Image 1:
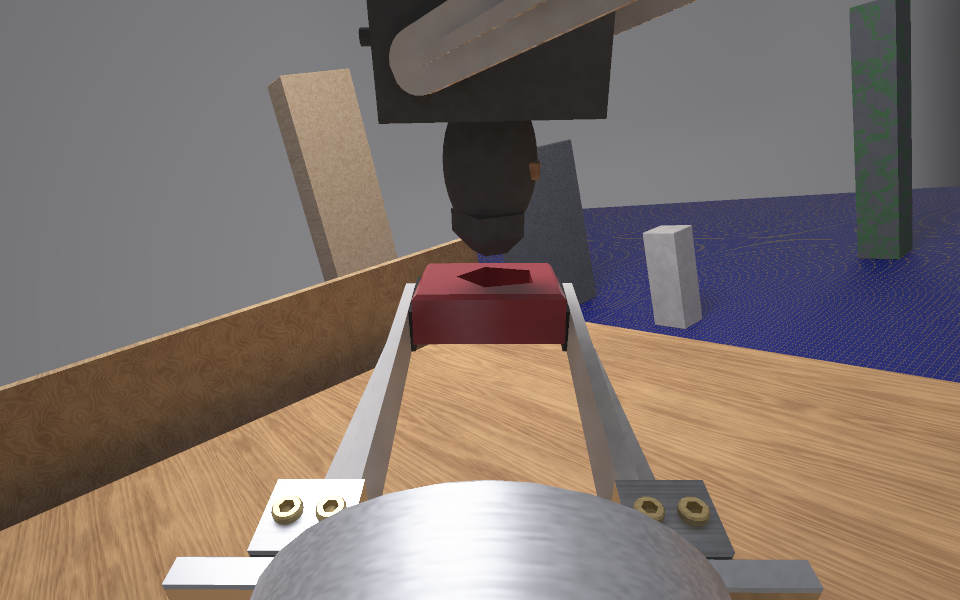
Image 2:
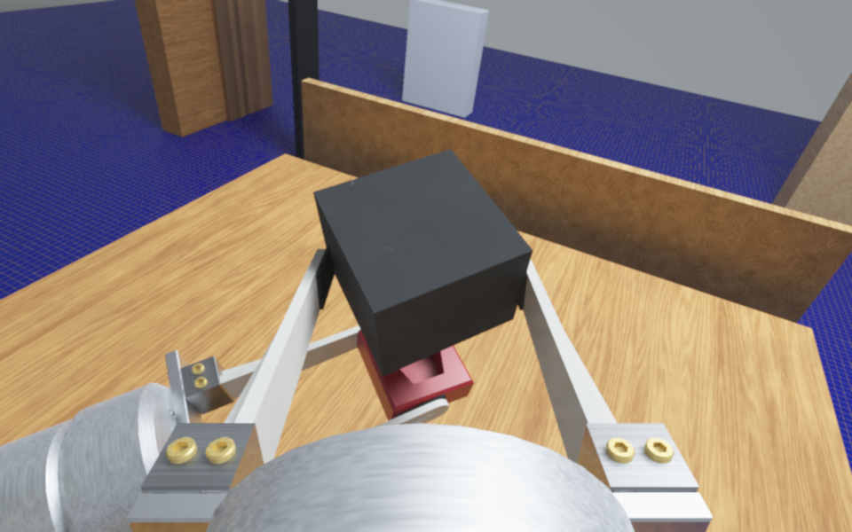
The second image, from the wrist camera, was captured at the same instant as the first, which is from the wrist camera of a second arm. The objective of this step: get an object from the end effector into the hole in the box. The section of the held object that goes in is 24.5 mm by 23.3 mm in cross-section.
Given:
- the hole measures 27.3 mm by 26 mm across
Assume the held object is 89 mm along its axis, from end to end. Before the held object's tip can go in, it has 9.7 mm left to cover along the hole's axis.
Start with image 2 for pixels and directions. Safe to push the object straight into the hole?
No. Swing the object's back end 8 deg right and 6 deg away from the camera, pivoting on its tip. Move the object 2 mm right and 1 mm towards the camera. Then push it straight in.
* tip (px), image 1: (490, 249)
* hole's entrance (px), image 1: (497, 276)
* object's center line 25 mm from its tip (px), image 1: (490, 176)
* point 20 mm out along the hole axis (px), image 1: (497, 218)
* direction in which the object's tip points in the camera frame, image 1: [0.02, 0.89, 0.46]
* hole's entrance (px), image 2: (419, 359)
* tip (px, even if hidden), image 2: (418, 345)
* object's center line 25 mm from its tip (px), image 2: (418, 318)
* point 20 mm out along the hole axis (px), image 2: (426, 337)
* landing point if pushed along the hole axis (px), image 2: (415, 355)
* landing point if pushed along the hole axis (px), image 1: (491, 277)
